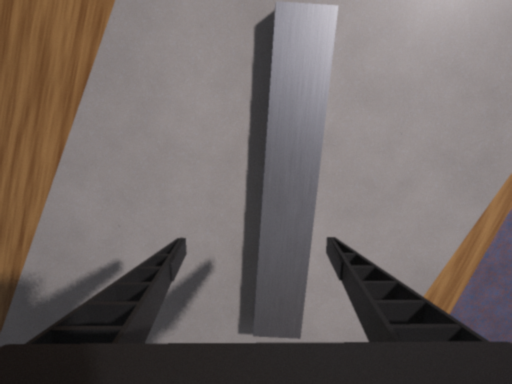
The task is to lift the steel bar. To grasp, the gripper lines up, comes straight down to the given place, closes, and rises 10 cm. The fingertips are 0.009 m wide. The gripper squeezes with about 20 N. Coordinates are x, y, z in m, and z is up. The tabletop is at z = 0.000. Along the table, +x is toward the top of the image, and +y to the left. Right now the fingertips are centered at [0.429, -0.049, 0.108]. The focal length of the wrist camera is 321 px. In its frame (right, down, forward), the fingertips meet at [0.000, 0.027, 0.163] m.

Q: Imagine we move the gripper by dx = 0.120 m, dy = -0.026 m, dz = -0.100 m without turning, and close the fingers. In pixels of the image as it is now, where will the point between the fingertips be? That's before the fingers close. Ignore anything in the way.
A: [292, 31]

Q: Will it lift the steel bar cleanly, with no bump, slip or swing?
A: No

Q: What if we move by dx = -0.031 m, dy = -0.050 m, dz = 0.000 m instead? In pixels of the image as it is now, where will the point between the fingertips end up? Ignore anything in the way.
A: [349, 298]

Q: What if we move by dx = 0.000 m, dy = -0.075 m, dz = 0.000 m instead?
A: [403, 245]

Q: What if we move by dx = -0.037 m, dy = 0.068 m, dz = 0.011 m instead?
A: [121, 322]

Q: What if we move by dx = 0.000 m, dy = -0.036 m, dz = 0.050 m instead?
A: [357, 303]

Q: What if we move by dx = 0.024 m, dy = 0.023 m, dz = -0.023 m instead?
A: [214, 188]

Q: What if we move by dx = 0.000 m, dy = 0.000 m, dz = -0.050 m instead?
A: [256, 213]

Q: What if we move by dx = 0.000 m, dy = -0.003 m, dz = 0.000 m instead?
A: [261, 245]

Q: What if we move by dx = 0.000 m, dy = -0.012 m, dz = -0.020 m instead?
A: [277, 230]
